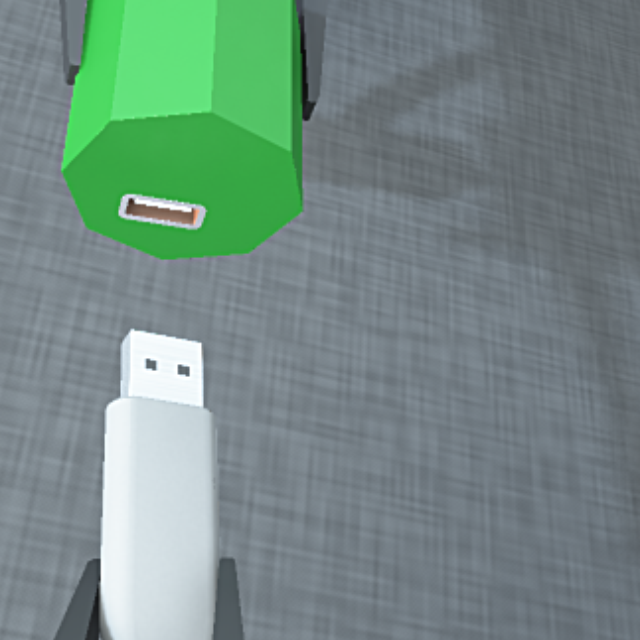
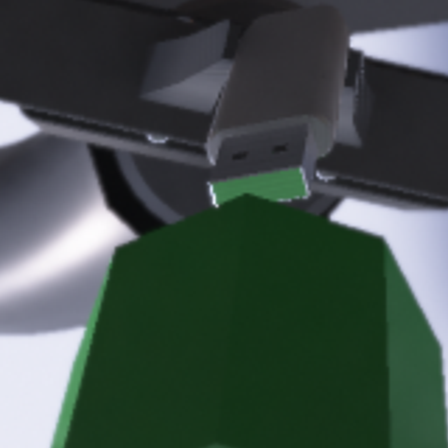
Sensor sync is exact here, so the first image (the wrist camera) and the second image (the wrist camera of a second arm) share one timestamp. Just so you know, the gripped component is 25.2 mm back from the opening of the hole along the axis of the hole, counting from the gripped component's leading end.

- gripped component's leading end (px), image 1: [162, 342]
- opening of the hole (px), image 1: [162, 211]
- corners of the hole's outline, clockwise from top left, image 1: [128, 197], [200, 209], [194, 225], [124, 214]
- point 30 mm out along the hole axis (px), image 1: [149, 366]
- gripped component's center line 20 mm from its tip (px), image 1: [161, 460]
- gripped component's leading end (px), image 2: [259, 189]
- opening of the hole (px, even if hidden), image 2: [230, 306]
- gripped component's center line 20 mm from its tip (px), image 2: [276, 116]
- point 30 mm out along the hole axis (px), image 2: [247, 174]
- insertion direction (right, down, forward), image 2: [0.04, 0.37, -0.93]
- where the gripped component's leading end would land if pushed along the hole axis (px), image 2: [246, 302]
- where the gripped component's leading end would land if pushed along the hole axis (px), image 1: [171, 214]

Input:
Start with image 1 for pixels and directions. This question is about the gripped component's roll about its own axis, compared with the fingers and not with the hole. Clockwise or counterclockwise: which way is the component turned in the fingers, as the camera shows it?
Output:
clockwise

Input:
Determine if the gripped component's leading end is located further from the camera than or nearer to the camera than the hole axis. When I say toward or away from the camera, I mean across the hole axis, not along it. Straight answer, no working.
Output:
further

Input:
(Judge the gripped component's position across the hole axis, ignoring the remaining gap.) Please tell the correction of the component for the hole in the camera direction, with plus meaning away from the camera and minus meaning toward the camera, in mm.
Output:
-0.6 mm

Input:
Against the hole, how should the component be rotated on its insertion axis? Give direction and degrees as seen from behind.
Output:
Anticlockwise 11°

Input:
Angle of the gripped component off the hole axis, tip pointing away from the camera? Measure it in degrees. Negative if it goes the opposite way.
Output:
-1

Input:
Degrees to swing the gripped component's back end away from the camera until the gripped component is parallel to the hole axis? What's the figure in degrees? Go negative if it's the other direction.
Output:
-1

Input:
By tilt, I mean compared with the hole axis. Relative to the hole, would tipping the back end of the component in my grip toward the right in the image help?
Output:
No

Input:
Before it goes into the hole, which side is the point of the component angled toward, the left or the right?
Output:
It's angled toward the left.
